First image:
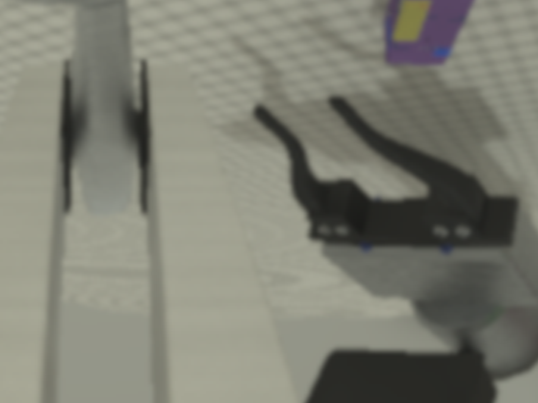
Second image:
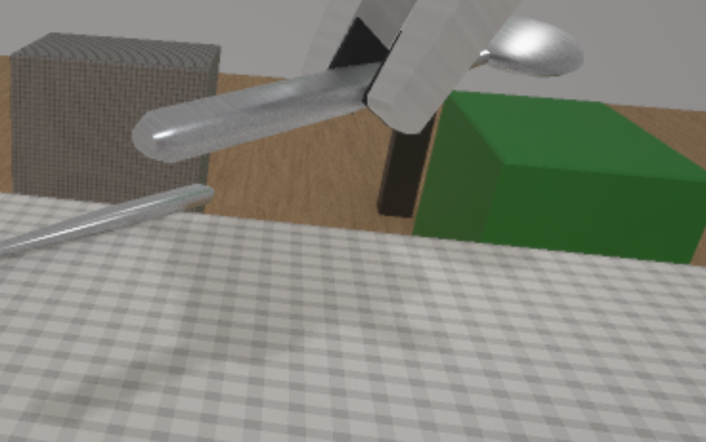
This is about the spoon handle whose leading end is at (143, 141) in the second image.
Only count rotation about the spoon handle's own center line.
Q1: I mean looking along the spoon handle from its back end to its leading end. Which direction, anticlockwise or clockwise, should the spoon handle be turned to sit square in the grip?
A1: clockwise
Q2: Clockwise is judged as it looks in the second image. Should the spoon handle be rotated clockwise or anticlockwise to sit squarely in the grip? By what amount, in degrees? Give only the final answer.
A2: 13° anticlockwise
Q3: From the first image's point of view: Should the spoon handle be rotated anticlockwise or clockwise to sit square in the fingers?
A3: clockwise
